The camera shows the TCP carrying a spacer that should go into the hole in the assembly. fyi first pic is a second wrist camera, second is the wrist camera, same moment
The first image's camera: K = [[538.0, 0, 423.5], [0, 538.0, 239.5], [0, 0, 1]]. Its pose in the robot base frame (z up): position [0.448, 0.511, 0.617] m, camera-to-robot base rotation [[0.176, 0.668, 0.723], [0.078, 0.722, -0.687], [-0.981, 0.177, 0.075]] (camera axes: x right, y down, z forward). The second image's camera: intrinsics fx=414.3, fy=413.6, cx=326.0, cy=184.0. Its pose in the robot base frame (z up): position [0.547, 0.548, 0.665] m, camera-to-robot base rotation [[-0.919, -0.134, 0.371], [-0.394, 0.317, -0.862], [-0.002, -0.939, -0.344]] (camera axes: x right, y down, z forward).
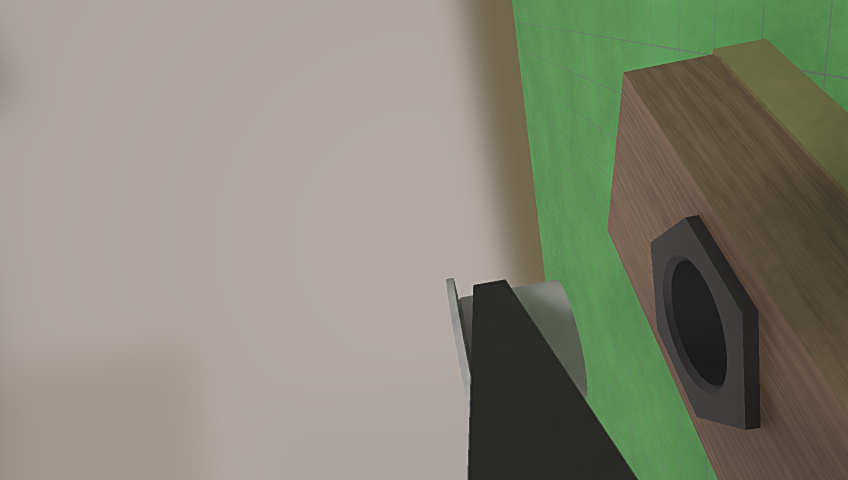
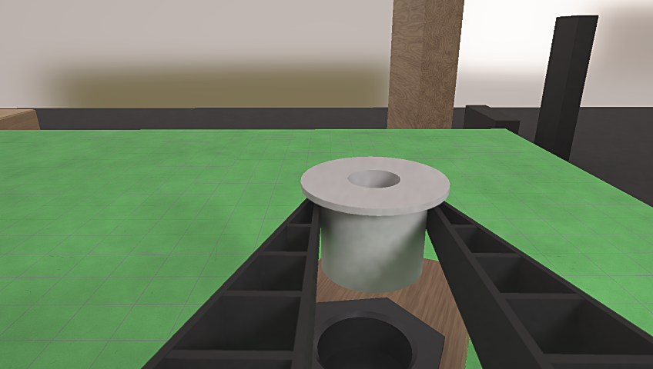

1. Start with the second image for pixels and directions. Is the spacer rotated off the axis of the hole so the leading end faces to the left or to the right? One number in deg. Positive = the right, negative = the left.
0
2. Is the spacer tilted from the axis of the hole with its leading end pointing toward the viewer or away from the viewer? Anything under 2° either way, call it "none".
none
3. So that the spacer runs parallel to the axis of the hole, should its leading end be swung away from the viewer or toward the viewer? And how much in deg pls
Toward, 1°
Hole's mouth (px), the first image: [691, 322]
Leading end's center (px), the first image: [568, 338]
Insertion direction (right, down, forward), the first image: [0.98, -0.18, -0.07]
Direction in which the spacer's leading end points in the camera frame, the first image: [0.98, -0.19, -0.06]
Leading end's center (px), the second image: [371, 262]
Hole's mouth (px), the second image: [364, 343]
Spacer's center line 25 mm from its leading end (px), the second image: [373, 193]
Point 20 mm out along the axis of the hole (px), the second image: [366, 296]
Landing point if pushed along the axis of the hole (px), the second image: [368, 343]
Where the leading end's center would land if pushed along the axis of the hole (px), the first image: [690, 318]
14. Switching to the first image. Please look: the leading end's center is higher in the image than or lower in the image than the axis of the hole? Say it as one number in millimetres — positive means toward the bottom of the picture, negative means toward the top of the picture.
-1.1
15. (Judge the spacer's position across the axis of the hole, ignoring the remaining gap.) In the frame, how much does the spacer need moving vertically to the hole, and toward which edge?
1.1 mm, toward the bottom edge
